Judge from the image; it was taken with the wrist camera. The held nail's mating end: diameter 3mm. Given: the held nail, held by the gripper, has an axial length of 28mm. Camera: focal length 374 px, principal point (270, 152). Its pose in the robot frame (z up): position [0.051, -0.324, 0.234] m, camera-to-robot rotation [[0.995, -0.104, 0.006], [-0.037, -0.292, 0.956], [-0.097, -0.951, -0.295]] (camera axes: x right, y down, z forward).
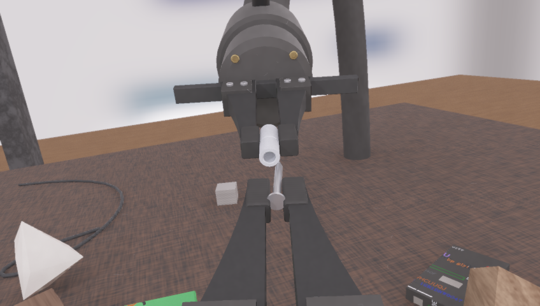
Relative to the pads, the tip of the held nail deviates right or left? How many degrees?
Right, 4°

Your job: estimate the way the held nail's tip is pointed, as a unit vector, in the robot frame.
[0.11, 0.98, 0.16]

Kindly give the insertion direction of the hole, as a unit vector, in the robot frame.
[0.05, 0.98, 0.21]

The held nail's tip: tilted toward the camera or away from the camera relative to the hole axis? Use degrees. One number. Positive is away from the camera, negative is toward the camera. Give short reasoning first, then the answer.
Tip at (279, 161)
20 mm back along its center line: (277, 188)
If it were straight, that would be at (281, 191)
The difference has a component of 2.3 px toward the camera
At about 2.33 px/mm, that's 2.3 / 2.33 = 1.0 mm
Its back end leans asin(1.0 / 20) = 3° that way, so its tip points away from the camera
Answer: 3

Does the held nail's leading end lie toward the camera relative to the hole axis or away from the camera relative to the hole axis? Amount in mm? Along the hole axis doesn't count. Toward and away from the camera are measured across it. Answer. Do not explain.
0.0 mm

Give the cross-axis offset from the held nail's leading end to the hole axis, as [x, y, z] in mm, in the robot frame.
[-3.9, 0.1, 0.2]

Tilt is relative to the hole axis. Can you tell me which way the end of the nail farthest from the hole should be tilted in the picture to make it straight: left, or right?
Right

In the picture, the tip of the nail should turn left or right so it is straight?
left

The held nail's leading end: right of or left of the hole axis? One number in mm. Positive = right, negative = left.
3.9

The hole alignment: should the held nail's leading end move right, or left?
Left

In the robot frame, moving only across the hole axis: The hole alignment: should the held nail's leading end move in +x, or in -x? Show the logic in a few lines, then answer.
Move right ≈ -3.9 mm, along [1.00, -0.03, -0.05]
Move away from the camera ≈ 0.0 mm, along [-0.05, 0.22, -0.98]
x: -3.9 × 1.0 + 0.0 × -0.05 = -3.9 mm
Answer: -x

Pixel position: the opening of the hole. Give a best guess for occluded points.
(269, 157)

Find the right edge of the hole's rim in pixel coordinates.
(275, 157)

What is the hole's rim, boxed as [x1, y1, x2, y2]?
[263, 152, 275, 163]

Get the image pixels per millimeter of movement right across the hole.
2.4

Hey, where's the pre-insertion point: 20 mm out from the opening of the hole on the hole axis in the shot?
(270, 185)

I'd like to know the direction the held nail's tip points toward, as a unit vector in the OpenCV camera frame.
[0.06, -0.45, 0.89]

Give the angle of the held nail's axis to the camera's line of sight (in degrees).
28°

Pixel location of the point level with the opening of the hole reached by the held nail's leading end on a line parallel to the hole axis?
(279, 157)

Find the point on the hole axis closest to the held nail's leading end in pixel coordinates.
(269, 162)
